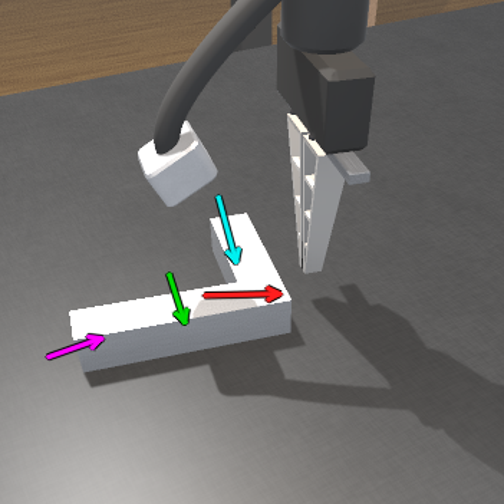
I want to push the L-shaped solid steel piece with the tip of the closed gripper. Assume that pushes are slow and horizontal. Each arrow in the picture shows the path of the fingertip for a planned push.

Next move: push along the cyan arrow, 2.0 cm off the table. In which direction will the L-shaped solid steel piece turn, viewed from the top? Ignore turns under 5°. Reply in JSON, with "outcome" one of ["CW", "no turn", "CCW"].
{"outcome": "CW"}
